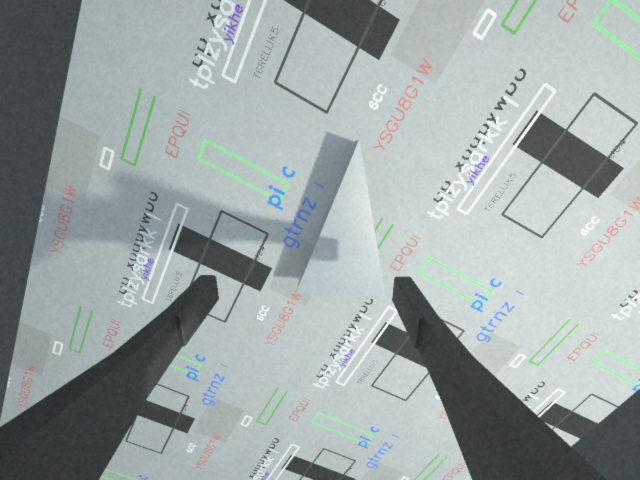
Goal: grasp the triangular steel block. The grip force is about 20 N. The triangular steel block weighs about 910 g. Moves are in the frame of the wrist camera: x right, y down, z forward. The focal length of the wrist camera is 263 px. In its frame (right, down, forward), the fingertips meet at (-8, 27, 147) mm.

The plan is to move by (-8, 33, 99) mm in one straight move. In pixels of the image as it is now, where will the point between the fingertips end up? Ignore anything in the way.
(302, 303)

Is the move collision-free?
No.

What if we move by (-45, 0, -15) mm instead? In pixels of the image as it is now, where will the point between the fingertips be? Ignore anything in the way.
(213, 294)

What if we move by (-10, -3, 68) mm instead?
(298, 269)

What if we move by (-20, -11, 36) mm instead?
(280, 263)

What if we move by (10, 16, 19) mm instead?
(322, 308)

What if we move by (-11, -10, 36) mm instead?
(292, 265)

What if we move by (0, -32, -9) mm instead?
(304, 231)

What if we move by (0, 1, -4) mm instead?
(304, 290)

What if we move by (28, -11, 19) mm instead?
(350, 264)
